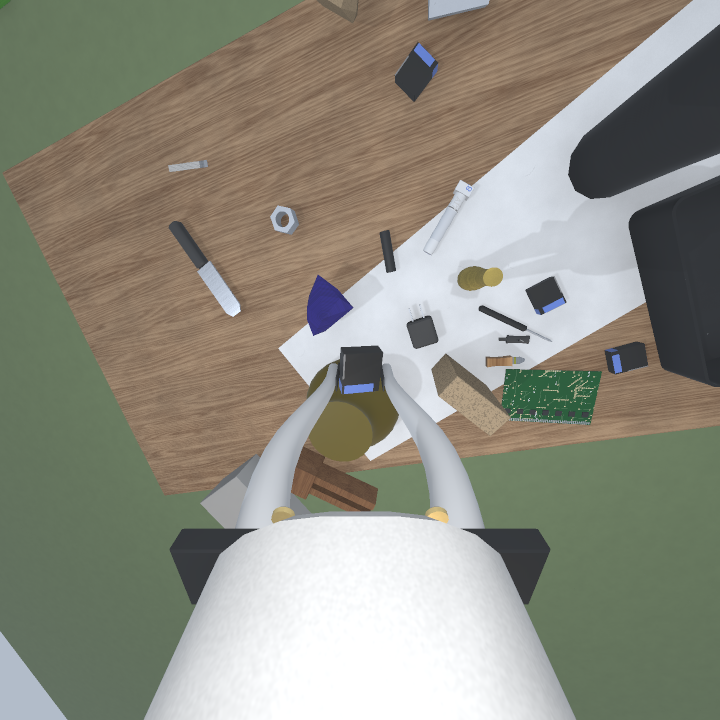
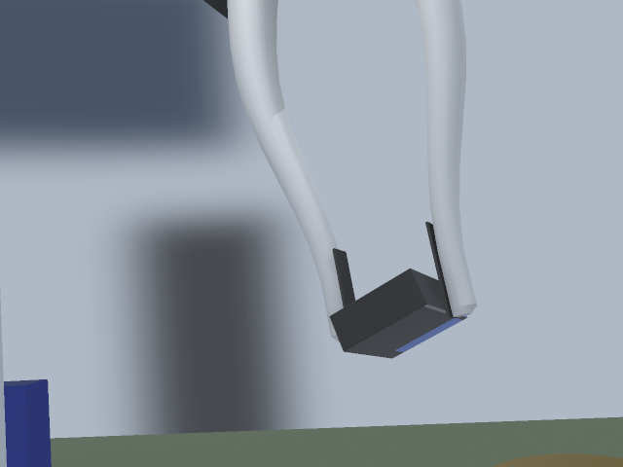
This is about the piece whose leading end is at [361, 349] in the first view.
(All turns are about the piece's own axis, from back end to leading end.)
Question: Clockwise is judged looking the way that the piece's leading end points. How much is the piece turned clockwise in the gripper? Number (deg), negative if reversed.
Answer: +15.1
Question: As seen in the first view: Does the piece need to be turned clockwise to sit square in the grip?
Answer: Yes
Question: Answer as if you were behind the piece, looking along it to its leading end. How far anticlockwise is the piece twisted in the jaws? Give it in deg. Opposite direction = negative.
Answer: -15.1
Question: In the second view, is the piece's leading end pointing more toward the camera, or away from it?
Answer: Toward
